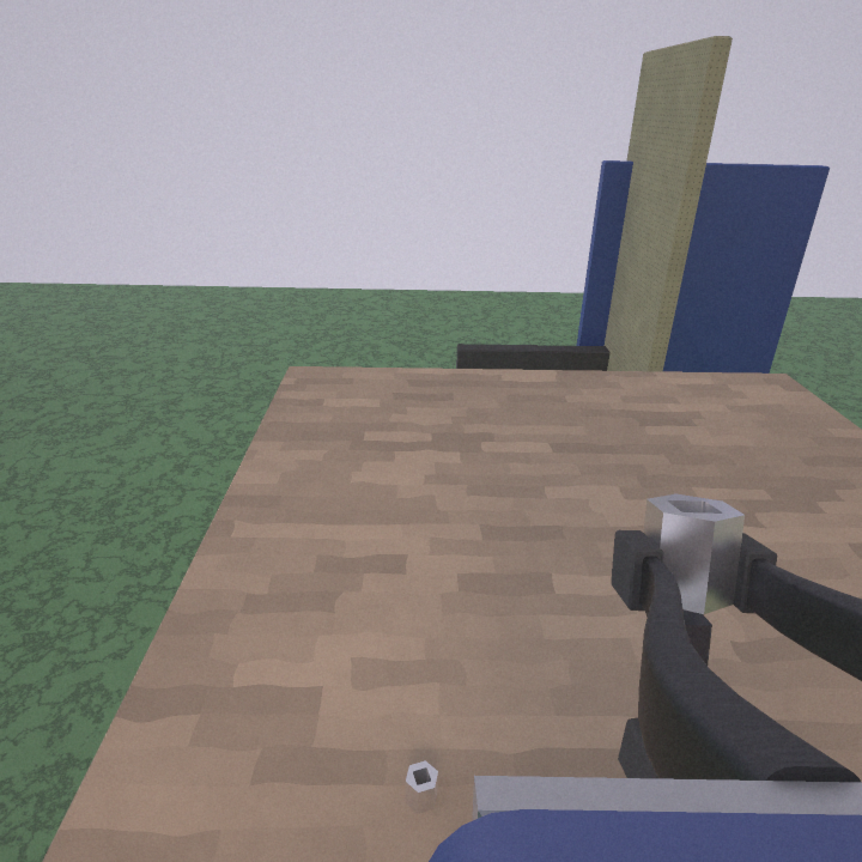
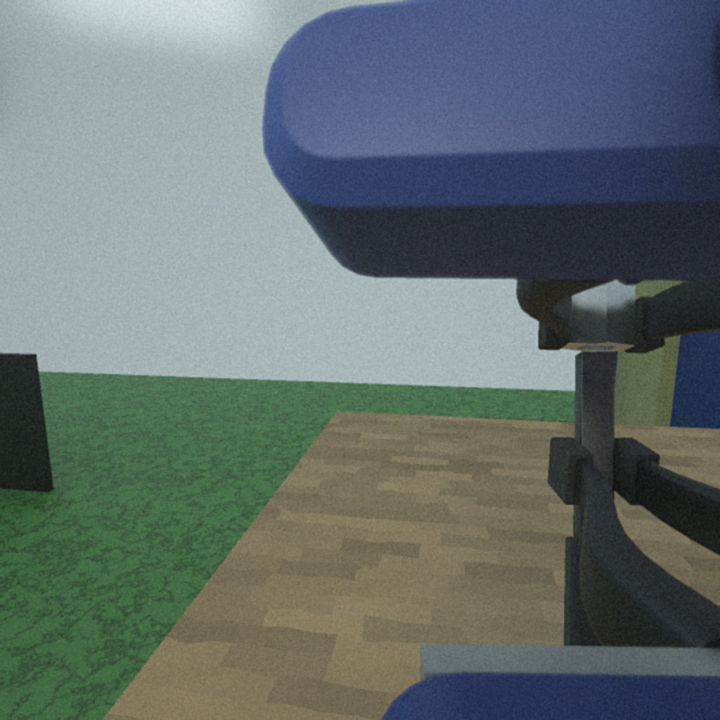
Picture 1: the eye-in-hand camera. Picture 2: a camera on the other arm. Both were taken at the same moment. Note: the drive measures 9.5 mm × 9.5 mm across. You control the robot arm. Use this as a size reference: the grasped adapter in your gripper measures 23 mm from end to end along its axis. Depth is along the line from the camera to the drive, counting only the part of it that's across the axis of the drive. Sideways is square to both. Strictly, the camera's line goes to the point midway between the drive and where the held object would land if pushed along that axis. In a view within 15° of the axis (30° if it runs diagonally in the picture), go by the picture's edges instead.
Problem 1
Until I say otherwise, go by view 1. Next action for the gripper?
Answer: Move the grasped adapter 0.7 mm to the right and 6.0 mm toward the viewer. Then guide it straight on.
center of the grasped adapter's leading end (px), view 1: (684, 594)
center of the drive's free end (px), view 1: (685, 615)
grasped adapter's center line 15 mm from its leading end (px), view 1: (690, 537)
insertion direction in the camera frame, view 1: [-0.03, 0.99, 0.16]
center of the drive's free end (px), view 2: (594, 354)
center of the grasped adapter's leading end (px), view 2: (596, 347)
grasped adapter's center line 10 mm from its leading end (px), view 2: (596, 316)
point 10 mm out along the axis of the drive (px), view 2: (594, 322)
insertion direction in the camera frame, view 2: [-0.06, 0.99, -0.12]
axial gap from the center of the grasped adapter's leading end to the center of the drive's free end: 2.9 mm
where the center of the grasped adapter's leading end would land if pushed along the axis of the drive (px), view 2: (596, 356)
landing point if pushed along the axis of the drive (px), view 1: (683, 605)
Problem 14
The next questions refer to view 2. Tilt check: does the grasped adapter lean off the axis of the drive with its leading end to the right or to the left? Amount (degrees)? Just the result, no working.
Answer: 0 degrees
